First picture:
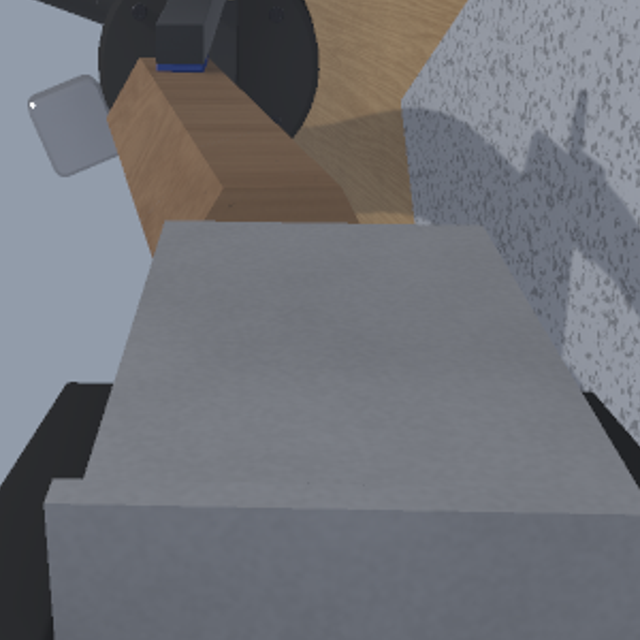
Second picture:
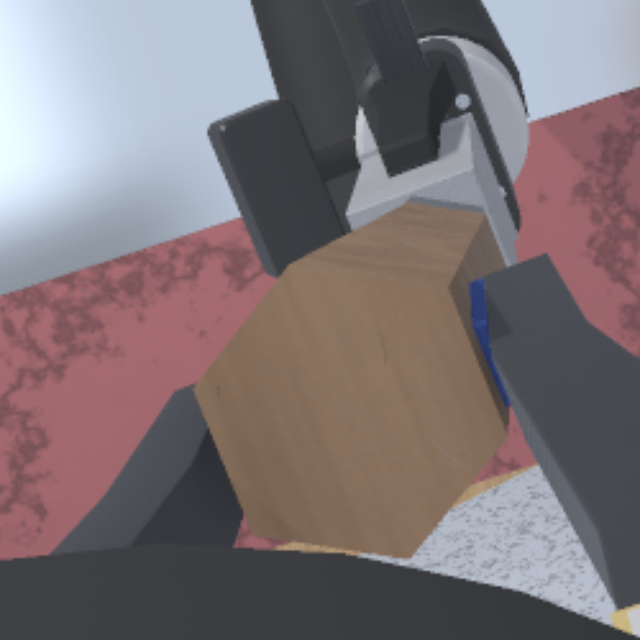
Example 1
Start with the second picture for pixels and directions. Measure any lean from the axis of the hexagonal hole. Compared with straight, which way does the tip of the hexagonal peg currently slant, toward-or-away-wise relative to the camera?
Away from the camera
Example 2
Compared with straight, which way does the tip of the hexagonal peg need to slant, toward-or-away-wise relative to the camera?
Toward the camera
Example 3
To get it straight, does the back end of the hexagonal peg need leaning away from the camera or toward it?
Away from the camera
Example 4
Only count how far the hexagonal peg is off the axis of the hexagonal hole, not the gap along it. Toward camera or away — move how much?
5.3 mm away from the camera.
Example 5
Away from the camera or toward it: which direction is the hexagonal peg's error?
Toward the camera.
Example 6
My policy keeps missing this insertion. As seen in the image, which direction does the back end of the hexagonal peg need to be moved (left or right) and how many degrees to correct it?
Right, 4 degrees
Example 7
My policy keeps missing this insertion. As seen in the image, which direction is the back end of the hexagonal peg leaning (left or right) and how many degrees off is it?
Left, 4 degrees
